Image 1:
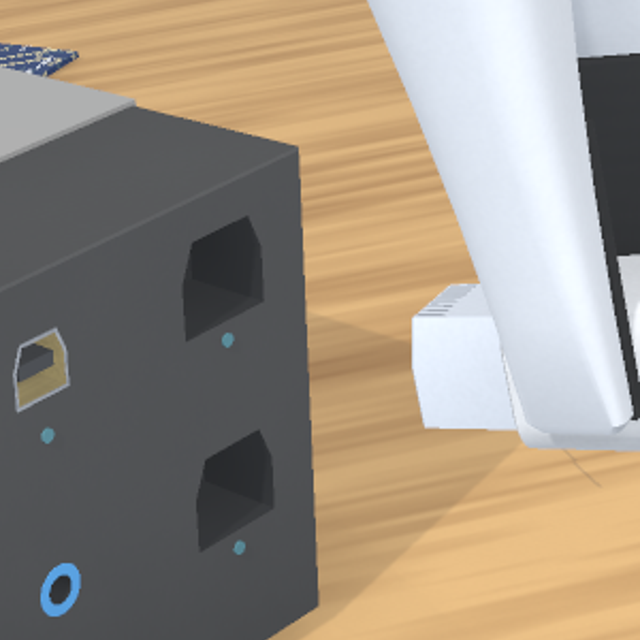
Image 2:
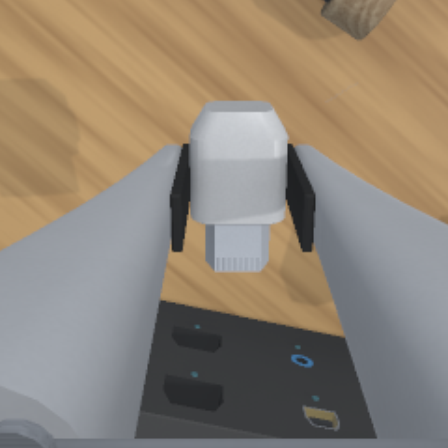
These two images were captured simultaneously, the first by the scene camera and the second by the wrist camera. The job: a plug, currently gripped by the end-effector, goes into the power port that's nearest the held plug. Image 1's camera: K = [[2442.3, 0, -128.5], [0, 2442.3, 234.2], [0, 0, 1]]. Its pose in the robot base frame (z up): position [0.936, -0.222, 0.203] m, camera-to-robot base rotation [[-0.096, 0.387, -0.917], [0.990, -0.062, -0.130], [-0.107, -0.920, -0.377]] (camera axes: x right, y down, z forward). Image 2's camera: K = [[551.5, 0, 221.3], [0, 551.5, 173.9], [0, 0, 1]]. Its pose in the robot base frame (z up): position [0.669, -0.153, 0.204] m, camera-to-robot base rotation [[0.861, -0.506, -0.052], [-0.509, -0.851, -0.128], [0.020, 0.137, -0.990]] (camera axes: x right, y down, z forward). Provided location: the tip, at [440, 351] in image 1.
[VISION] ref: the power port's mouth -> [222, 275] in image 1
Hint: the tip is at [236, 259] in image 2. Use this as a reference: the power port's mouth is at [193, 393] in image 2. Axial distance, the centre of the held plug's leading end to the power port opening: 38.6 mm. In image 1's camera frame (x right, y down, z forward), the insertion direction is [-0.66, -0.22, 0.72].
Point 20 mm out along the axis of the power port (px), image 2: [209, 323]
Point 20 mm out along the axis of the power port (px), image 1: [338, 310]
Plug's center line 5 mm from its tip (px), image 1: [477, 351]
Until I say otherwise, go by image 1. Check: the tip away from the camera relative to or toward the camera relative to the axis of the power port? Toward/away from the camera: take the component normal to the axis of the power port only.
Toward
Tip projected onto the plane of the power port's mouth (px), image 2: [205, 396]
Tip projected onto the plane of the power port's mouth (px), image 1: [207, 280]
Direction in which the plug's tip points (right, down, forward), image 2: [0.00, 0.95, 0.32]
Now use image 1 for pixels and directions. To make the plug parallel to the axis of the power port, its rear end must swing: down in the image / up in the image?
Down
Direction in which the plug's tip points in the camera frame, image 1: [-0.77, 0.03, 0.64]
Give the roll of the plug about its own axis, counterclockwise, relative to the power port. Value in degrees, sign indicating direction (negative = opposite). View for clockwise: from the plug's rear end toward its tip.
0
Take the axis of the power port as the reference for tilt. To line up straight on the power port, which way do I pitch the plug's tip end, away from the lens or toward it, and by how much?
Away from the lens, 5°
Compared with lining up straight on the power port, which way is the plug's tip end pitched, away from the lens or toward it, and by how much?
Toward the lens, 5°
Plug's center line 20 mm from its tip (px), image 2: [237, 186]
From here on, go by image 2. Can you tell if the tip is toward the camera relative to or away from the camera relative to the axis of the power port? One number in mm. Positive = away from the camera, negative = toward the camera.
-0.2
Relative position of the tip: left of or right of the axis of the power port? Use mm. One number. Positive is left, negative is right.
-3.2
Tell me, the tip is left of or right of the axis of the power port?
Right
